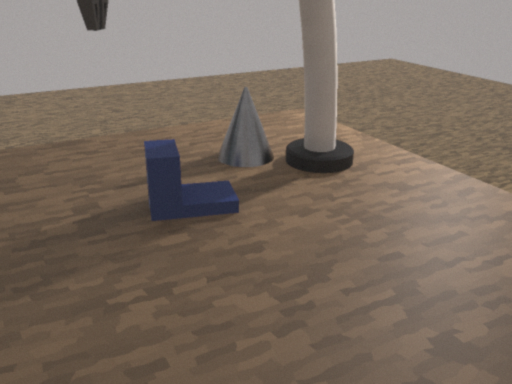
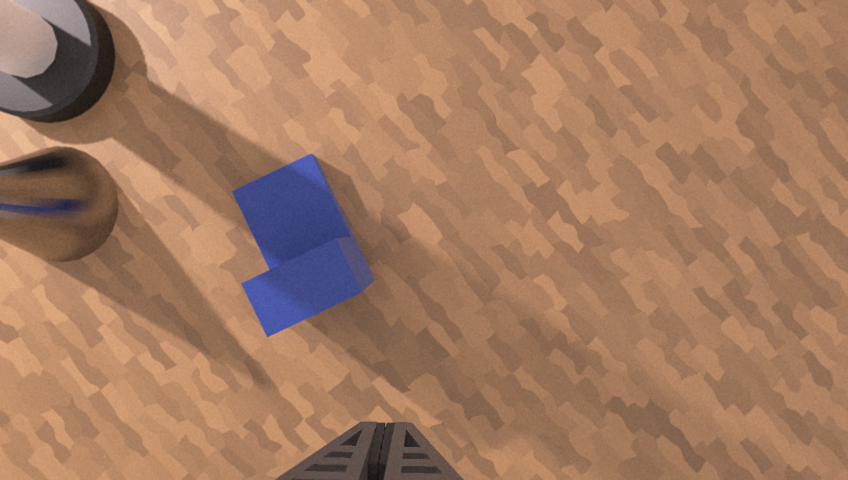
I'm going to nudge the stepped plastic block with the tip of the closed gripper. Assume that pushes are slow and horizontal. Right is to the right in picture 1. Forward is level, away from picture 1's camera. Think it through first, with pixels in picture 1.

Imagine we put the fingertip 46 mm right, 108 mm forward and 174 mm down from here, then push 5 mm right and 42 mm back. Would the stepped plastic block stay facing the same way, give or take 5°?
Center of mass: (175, 184)
Path: (177, 174) to (176, 188)
The line of the push goes through the center of mass.
That leaves almost no lever to turn it.
Answer: Yes.
